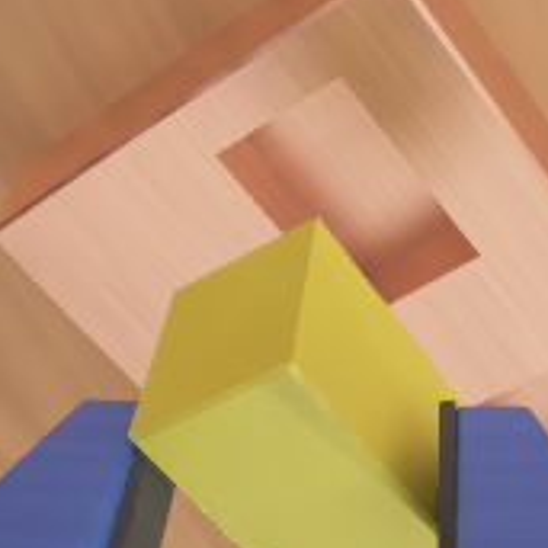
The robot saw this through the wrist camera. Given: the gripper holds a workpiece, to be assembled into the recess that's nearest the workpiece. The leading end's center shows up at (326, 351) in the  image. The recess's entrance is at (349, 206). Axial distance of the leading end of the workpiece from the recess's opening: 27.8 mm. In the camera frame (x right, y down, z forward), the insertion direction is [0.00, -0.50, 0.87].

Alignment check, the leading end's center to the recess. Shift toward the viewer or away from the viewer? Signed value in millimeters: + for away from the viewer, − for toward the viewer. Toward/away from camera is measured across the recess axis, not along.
0.6
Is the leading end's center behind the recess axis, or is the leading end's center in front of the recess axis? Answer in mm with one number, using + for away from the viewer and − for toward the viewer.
-0.6
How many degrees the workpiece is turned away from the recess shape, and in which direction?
3° clockwise
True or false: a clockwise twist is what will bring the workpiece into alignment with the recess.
False
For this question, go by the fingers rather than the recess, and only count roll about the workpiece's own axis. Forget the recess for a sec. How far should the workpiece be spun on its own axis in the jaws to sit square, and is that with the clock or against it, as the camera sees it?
31 degrees with the clock
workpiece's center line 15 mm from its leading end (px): (311, 457)
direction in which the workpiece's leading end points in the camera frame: [0.00, -0.50, 0.87]
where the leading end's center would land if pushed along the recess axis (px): (348, 202)
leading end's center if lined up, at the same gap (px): (328, 356)
